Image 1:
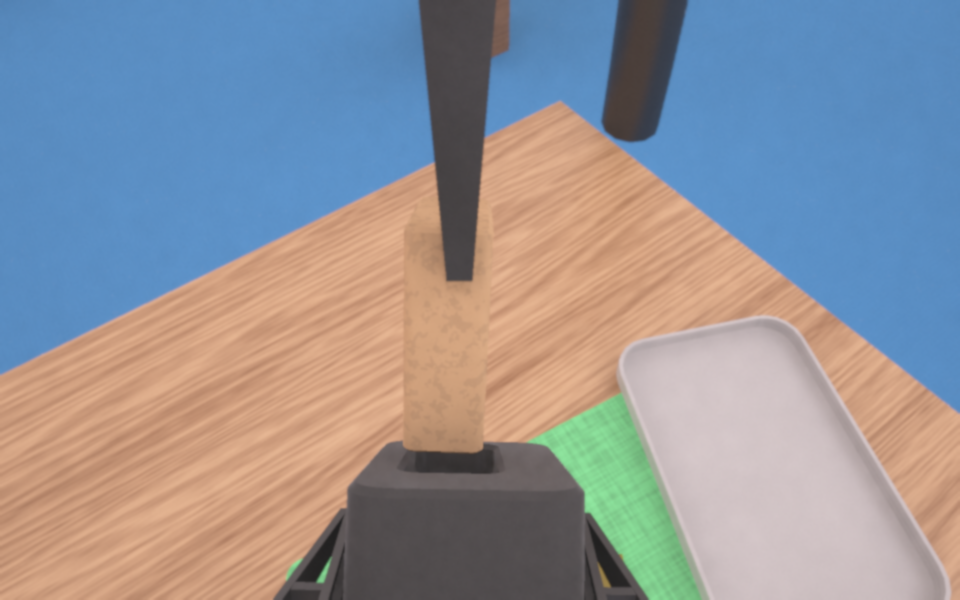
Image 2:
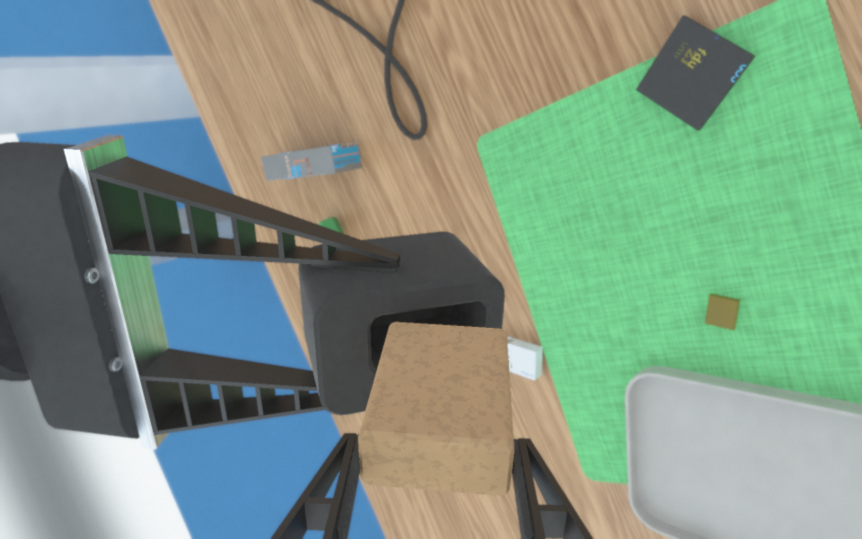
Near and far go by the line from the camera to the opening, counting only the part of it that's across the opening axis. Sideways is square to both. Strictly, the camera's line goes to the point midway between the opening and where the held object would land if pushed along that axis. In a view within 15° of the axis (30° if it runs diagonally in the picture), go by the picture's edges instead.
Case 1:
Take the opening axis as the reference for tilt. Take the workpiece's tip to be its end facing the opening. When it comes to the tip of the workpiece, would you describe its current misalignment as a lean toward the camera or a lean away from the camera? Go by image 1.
Away
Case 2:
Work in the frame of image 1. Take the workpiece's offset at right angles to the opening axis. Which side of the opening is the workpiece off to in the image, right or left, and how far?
Left, 1.8 mm
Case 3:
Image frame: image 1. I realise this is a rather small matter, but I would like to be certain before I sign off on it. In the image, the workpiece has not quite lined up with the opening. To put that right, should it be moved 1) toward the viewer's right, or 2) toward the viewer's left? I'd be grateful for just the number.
1
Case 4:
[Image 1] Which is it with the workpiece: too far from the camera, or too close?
Too far from the camera, 2.0 mm.
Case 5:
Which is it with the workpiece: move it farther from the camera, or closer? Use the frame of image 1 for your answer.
Move it closer to the camera, 2.0 mm.
